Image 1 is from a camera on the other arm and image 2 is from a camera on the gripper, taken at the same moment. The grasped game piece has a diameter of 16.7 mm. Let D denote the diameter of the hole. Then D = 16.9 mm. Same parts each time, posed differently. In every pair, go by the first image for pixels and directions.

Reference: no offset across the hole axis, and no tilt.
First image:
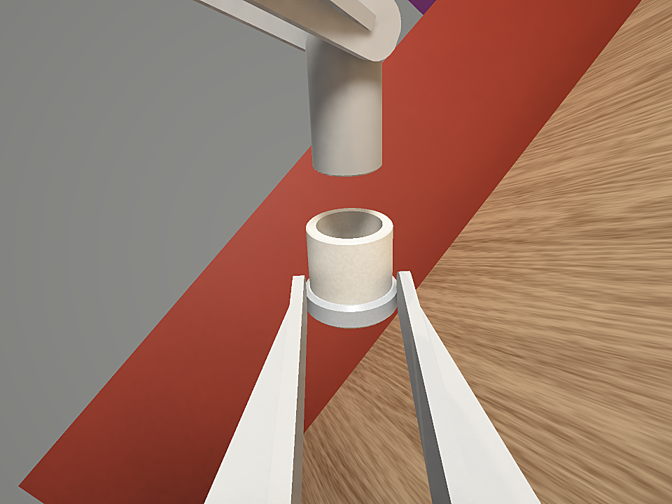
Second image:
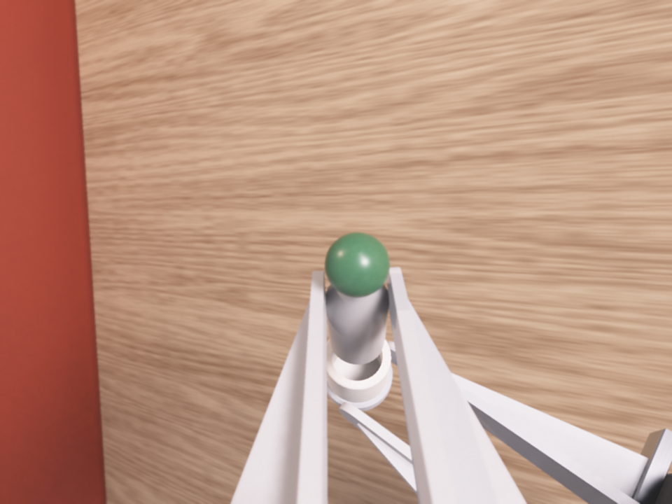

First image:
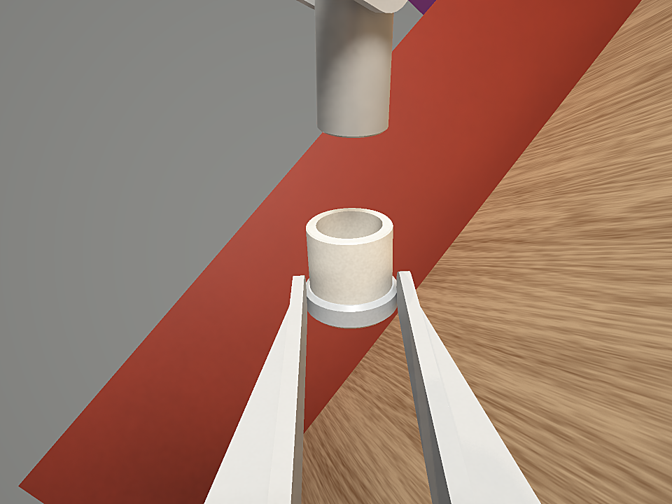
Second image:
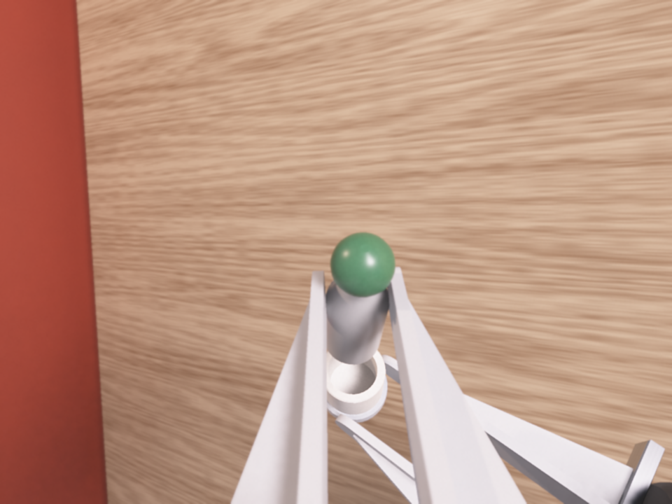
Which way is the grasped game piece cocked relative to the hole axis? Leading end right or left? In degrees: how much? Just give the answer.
2° left
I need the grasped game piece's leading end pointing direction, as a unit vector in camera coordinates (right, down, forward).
[0.01, 0.87, 0.50]
